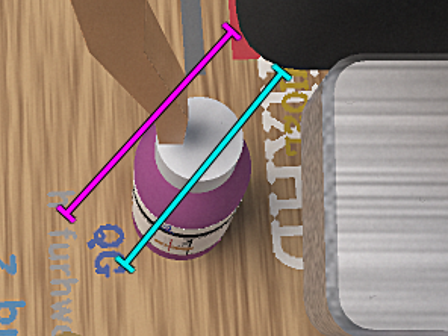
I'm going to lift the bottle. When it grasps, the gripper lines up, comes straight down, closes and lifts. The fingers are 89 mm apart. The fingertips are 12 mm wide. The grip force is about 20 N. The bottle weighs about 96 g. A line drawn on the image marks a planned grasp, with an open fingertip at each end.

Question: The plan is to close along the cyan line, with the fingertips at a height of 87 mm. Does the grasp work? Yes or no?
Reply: Yes
